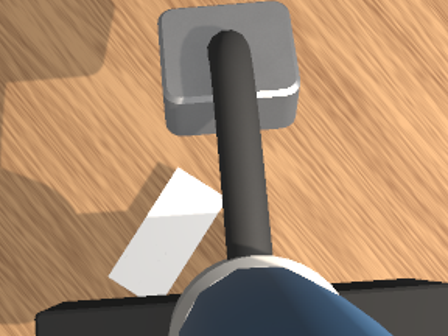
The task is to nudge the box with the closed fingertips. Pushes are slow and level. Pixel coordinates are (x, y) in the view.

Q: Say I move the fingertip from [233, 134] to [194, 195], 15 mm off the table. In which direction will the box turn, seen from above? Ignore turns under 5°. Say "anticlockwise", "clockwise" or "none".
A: none
